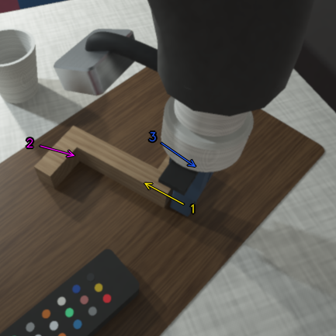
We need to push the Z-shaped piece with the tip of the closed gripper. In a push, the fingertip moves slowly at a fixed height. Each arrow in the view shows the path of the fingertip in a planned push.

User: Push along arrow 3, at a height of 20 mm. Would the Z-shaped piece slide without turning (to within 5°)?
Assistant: No
